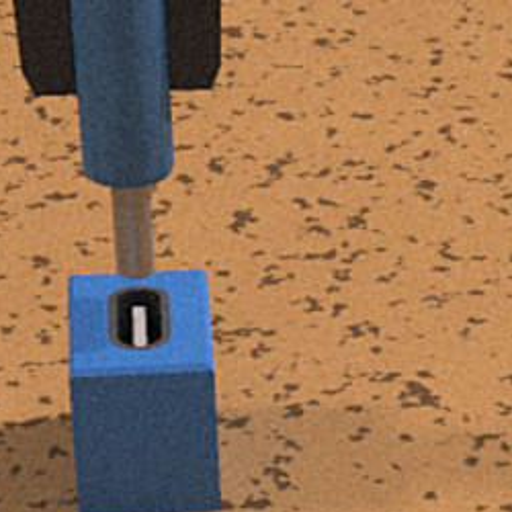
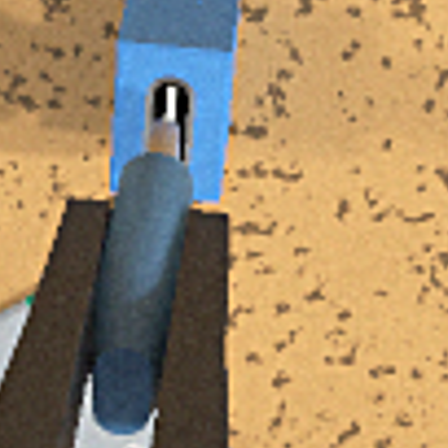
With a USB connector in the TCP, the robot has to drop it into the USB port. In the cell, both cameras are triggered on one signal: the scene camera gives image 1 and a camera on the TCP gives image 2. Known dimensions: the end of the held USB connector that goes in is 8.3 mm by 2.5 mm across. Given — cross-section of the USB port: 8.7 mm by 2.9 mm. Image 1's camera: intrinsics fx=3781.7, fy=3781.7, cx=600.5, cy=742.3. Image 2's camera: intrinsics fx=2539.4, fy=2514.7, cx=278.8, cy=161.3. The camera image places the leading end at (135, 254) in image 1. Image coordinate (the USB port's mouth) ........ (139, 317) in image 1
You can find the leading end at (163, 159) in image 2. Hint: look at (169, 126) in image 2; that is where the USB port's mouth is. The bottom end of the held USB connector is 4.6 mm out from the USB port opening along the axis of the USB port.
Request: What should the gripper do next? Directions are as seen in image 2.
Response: It's lined up and straight, so slide it straight in.
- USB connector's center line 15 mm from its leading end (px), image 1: (120, 36)
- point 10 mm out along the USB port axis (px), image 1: (130, 177)
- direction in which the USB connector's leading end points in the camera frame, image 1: [0.00, 0.85, 0.53]
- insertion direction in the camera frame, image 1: [-0.01, 0.85, 0.53]
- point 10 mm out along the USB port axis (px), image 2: (157, 195)
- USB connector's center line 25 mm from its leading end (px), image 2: (130, 349)
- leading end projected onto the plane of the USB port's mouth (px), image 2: (169, 128)
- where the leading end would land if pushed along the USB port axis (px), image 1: (139, 318)
